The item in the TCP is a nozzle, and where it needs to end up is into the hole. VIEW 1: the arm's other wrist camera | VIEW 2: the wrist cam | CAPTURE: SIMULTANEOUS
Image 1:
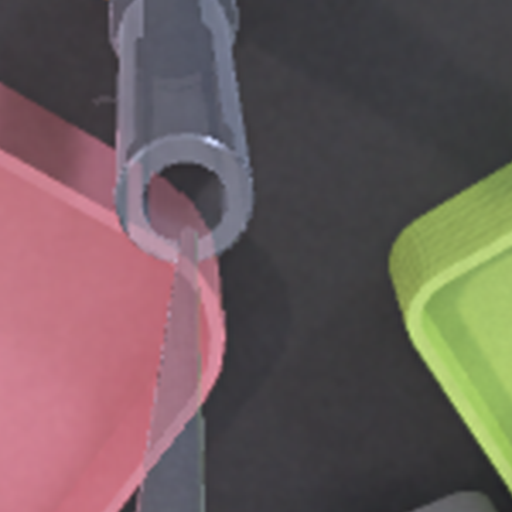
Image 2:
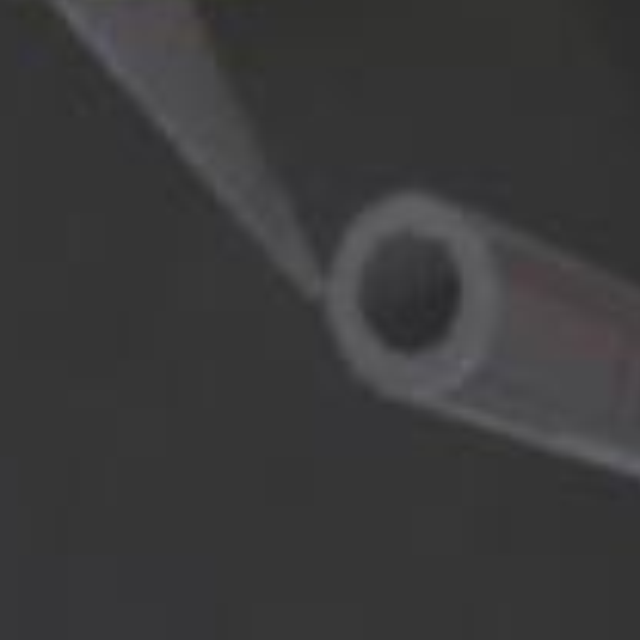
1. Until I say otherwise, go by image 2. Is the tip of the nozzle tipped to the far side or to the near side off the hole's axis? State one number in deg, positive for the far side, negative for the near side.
9
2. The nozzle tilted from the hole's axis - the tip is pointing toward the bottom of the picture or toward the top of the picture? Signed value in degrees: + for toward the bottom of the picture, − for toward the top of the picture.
18
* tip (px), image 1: (189, 232)
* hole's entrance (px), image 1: (184, 202)
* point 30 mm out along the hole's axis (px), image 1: (194, 366)
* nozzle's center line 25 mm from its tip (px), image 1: (174, 455)
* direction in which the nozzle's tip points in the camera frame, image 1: [0.07, -0.87, 0.48]
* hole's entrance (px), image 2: (409, 291)
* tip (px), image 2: (315, 287)
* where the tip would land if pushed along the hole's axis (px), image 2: (394, 316)
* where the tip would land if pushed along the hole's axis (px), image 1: (185, 183)
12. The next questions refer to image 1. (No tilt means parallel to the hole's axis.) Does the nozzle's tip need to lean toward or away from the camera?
It needs to lean away from the camera.
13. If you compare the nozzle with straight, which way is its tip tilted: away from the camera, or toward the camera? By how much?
Toward the camera, 19 degrees
